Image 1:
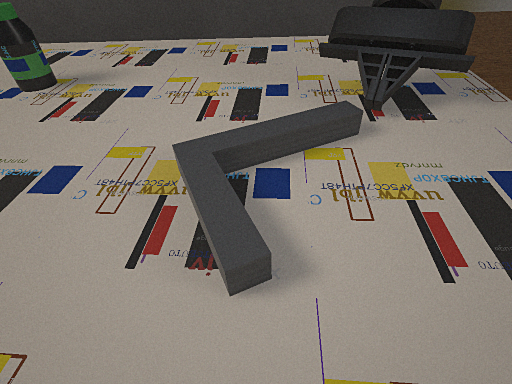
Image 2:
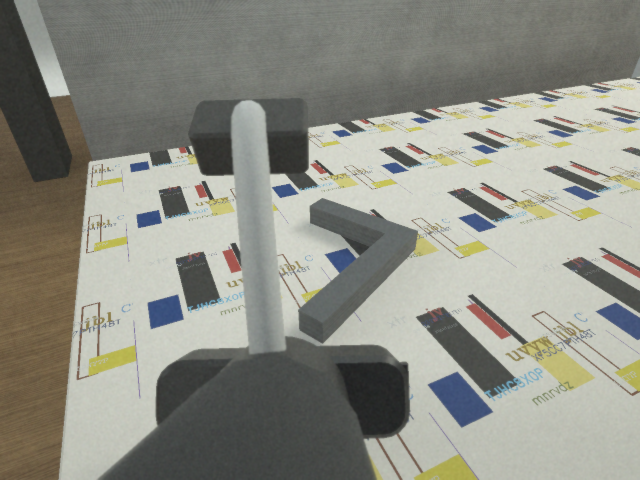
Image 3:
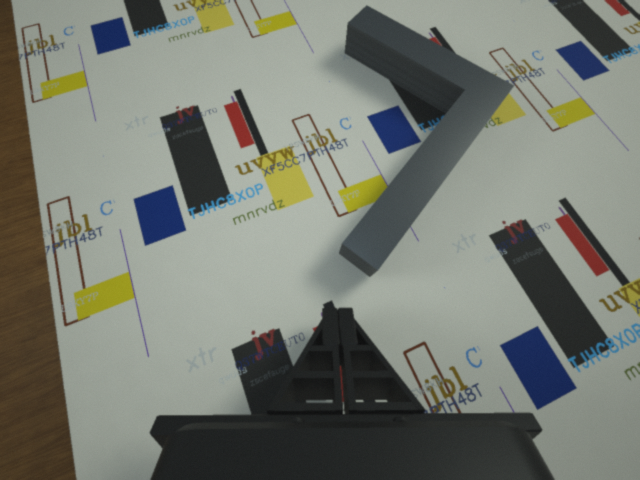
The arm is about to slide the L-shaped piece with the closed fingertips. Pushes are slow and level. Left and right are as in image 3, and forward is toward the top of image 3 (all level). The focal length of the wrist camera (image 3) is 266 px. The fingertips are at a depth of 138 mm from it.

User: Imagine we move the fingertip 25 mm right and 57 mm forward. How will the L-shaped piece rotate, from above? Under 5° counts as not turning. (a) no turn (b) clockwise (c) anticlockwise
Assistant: a

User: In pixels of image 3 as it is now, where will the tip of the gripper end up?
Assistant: (378, 216)
